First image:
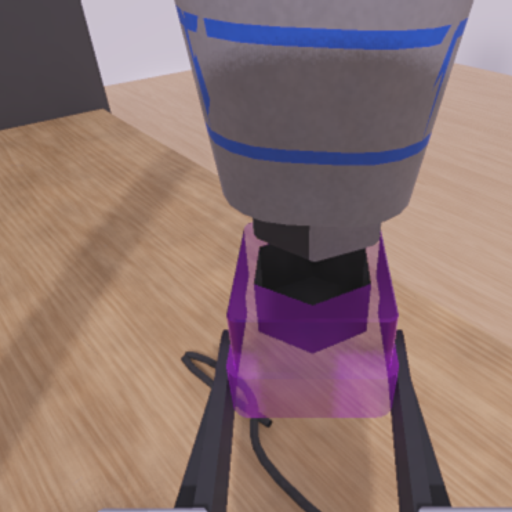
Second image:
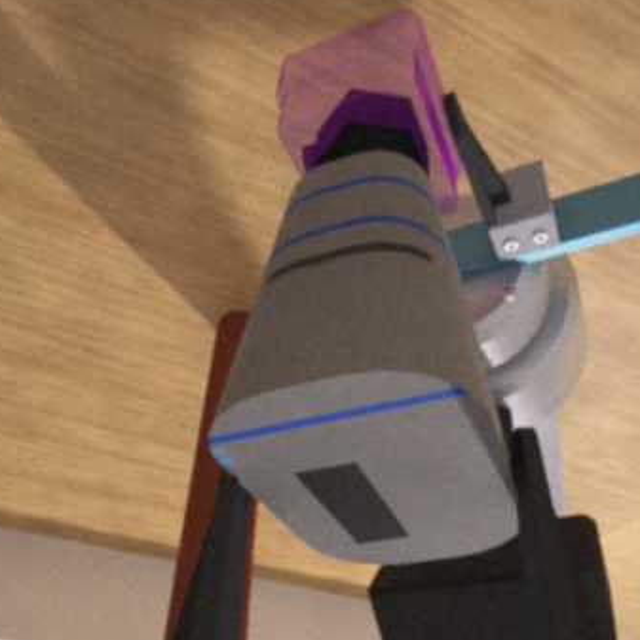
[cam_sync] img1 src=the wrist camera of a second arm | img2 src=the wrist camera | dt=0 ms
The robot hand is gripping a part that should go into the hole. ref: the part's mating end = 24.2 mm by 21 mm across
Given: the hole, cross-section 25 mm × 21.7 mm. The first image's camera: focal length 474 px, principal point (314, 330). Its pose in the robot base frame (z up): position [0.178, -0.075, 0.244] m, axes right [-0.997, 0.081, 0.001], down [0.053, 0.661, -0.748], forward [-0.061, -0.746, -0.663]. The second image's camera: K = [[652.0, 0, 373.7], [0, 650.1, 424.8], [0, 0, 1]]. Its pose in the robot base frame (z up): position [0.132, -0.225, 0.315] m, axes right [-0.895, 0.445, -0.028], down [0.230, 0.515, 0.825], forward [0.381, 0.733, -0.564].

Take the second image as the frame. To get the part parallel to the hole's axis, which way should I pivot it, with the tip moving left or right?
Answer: right

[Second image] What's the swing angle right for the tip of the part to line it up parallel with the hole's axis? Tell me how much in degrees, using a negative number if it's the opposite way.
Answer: 2

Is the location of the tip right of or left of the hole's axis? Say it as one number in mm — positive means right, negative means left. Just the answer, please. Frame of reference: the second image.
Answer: 2

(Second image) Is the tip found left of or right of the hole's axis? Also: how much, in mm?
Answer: 2 mm right

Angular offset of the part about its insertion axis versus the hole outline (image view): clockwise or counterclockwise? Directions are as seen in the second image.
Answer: clockwise

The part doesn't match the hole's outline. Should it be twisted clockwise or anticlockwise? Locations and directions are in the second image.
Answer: anticlockwise

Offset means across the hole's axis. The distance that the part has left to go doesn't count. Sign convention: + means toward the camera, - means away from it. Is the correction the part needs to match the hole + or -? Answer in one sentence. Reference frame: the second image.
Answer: The correction is +.

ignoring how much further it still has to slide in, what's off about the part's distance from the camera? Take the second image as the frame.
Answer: it's too far

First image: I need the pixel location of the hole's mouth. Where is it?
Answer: (312, 264)

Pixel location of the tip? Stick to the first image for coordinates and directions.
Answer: (317, 224)

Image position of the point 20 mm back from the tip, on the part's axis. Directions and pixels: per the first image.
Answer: (322, 104)

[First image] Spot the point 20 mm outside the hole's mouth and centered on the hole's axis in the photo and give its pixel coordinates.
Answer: (312, 163)

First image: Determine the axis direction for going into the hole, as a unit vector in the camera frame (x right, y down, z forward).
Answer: [0.00, 0.74, 0.67]

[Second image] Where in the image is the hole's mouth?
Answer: (372, 172)

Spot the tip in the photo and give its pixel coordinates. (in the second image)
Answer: (378, 207)

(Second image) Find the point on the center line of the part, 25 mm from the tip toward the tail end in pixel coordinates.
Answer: (379, 295)

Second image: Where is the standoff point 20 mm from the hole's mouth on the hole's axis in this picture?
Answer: (369, 235)

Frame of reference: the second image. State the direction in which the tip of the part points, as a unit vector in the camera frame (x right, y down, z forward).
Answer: [-0.01, -0.84, 0.55]

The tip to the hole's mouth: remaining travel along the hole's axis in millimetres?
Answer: 10 mm

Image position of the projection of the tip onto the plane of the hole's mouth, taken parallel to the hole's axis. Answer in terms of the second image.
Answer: (378, 177)

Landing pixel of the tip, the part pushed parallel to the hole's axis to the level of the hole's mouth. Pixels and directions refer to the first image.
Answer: (317, 269)
